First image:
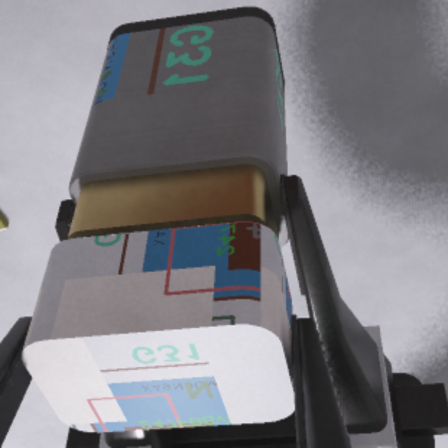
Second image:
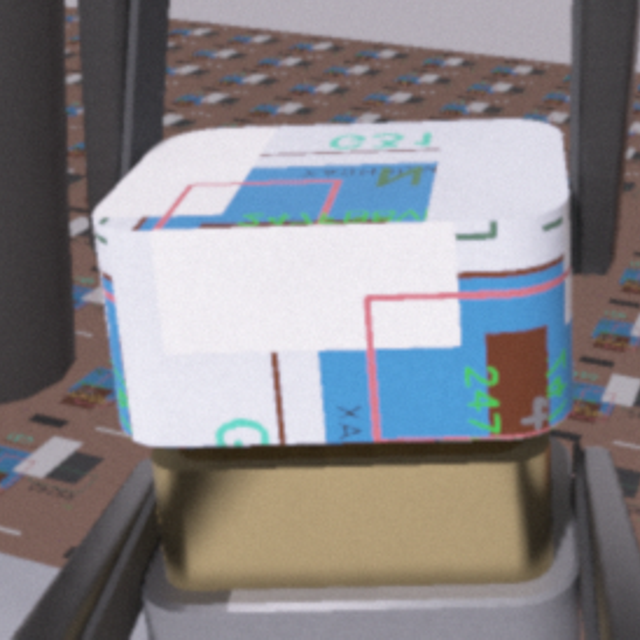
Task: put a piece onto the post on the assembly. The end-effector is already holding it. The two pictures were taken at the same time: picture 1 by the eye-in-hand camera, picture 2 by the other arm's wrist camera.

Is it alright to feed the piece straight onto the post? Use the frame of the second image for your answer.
Yes. It's lined up and straight, so push it straight on.

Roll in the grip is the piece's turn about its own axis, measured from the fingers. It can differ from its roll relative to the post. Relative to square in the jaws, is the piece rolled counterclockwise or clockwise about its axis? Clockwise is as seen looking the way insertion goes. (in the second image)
Counterclockwise

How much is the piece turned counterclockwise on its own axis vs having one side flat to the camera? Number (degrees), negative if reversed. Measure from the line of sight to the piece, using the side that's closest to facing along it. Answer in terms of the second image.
-9
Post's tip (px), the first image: [176, 265]
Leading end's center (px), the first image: [174, 280]
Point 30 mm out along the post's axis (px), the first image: [162, 388]
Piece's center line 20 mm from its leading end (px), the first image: [165, 361]
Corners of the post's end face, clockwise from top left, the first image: [61, 232], [263, 211], [282, 296], [100, 311]
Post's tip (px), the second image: [362, 396]
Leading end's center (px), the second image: [359, 363]
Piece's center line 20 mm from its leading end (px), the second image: [348, 207]
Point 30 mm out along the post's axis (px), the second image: [344, 161]
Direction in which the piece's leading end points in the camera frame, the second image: [0.04, 0.97, 0.25]
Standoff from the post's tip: 4.4 mm
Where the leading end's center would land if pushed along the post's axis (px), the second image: [362, 396]
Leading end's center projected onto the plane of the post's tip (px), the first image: [175, 265]
